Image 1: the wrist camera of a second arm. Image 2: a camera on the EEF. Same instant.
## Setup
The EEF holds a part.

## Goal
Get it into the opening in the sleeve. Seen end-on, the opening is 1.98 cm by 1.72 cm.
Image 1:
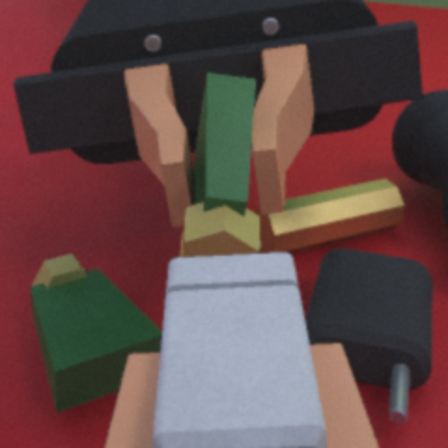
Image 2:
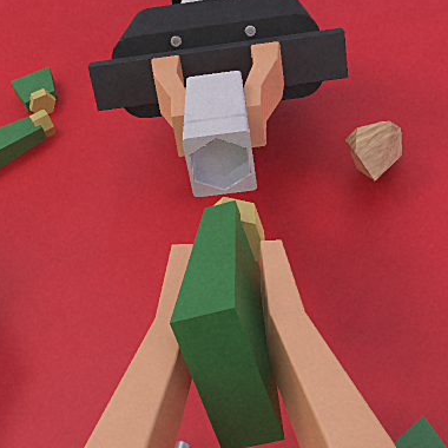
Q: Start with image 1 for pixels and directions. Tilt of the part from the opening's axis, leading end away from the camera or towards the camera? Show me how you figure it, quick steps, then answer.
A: Leading end at (218, 262)
30 mm back along its center line: (221, 165)
If it were straight, that would be at (217, 189)
The difference has a component of 25.4 px towards the camera
At about 4.0 px/mm, that's 25.4 / 4.0 = 6.4 mm
Its back end leans asin(6.4 / 30) = 12° that way, so its leading end points away from the camera
Answer: Away
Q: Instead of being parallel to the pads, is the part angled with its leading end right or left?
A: Left
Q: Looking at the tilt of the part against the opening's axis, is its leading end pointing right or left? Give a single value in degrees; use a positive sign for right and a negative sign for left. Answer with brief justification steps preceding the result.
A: Leading end at (218, 262)
30 mm back along its center line: (221, 165)
If it were straight, that would be at (217, 189)
The difference has a component of 5.4 px right
At about 4.35 px/mm, that's 5.4 / 4.35 = 1.2 mm
Its back end leans asin(1.2 / 30) = 2° that way, so its leading end points left
Answer: -2
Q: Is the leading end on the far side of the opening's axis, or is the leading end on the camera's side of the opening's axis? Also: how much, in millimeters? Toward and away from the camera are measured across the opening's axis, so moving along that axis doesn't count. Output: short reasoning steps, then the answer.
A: Image 1: leading end at (218, 262), opening at (233, 317)
Image 2: leading end at (232, 222), opening at (220, 165)
Let g be the gap along the axis, d the offset away from image 1's camera, and s the offset to the right in image 1
s ≈ -2.3 mm
In image 1 it looks 9.9 mm out along the axis: 0.59 g - 0.81 d - 0.01 s = 9.9
In image 2 it looks 14.9 mm out along the axis: 0.65 g + 0.76 d + 0.09 s = 14.9
Solving: g = 20.3 mm, d = 2.6 mm
Answer: Far side, 2.6 mm
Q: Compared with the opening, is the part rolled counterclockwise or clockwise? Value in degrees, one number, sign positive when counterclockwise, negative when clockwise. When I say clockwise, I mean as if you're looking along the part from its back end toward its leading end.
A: 11
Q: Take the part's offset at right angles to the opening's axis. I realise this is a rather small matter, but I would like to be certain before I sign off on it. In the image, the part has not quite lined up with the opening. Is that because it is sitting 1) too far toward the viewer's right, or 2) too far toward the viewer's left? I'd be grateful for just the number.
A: 2
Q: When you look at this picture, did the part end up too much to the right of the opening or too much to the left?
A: left
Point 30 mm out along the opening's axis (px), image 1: (229, 224)
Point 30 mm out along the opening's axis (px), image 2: (224, 246)
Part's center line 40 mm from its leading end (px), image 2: (229, 354)
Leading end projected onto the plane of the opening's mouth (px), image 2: (229, 170)
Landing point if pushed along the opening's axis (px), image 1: (220, 331)
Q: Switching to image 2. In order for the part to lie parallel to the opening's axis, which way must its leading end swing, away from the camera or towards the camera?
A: Towards
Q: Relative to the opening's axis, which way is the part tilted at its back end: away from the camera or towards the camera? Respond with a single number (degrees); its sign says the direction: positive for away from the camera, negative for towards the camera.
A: -12
